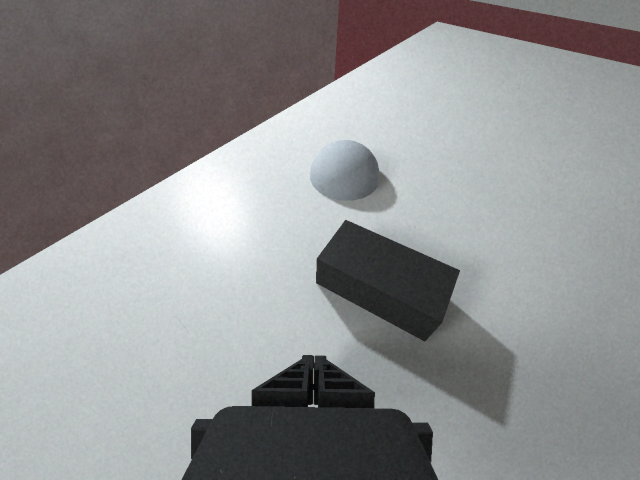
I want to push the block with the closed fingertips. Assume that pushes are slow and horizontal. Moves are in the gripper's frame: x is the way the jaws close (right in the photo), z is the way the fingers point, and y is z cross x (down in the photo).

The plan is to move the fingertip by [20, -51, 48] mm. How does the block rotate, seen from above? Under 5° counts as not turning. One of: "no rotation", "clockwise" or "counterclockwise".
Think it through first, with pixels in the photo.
The push goes from [313, 371] to [344, 268].
In the photo, it goes mostly up.
The center of mass is at [383, 277].
The push's line passes left of the center of mass.
Pushing up, left of the center of mass, turns it clockwise.
Answer: clockwise
